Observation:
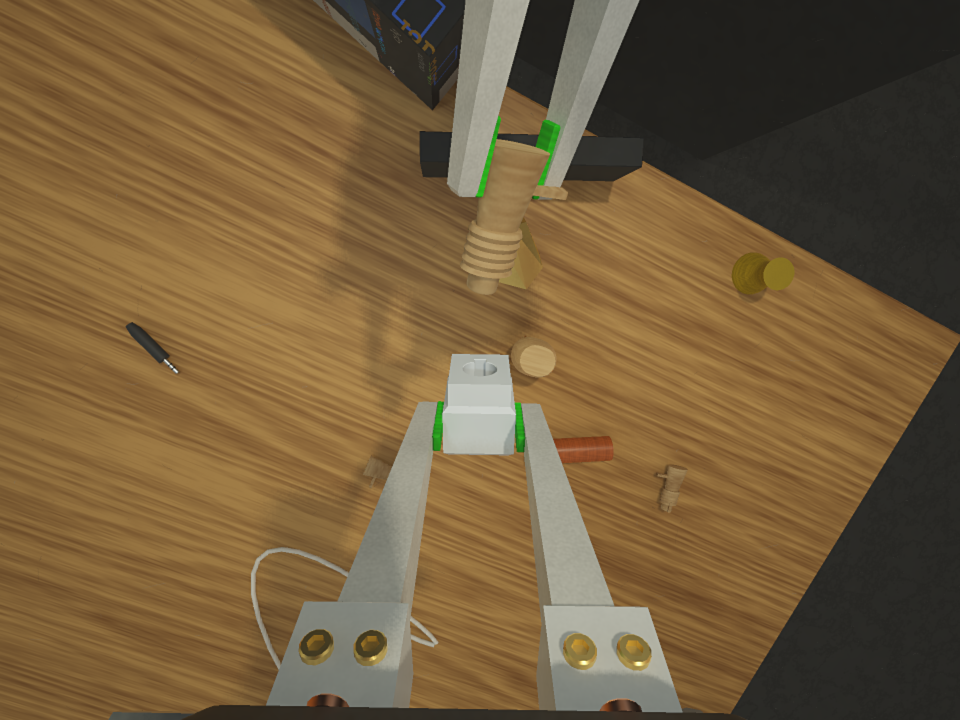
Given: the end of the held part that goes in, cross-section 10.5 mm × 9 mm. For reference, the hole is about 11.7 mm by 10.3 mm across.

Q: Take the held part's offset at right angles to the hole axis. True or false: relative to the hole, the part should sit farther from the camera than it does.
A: False
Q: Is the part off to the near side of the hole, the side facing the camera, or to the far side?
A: far
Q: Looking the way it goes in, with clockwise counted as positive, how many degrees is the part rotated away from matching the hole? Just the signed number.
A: -19
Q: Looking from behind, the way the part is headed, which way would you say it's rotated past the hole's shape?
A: Counterclockwise.
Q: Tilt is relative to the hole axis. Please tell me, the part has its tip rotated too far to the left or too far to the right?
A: Too far to the left.
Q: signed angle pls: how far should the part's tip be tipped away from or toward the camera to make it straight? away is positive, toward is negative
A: -10°
